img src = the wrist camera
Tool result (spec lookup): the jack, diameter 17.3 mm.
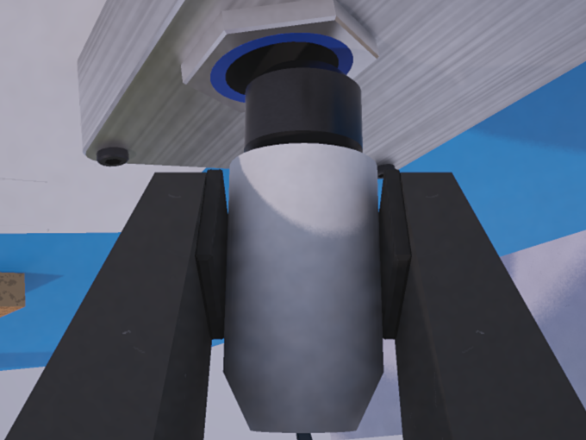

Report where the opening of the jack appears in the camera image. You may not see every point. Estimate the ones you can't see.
(282,71)

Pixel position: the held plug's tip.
(303,78)

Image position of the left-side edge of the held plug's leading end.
(263,79)

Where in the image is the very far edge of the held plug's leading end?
(305,95)

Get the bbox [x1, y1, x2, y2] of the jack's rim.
[225, 41, 338, 97]

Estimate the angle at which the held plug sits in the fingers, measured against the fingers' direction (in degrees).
27

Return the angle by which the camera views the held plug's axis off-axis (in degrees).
64

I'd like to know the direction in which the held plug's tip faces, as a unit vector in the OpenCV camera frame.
[0.00, -0.96, 0.28]

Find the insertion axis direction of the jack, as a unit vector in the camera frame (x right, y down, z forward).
[-0.16, -0.94, 0.29]

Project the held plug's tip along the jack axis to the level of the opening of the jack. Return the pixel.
(300,62)

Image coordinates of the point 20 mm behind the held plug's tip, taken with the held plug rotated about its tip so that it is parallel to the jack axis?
(325,208)

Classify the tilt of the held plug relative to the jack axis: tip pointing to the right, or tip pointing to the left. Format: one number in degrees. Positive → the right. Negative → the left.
9

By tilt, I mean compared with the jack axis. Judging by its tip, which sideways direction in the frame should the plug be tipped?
Left

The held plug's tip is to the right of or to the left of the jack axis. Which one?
Right

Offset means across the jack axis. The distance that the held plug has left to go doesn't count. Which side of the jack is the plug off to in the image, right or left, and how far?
Right, 2.9 mm

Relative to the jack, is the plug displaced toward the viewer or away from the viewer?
Toward the viewer

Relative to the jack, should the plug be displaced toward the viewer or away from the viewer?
Away from the viewer

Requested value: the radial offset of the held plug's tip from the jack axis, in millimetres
3.5
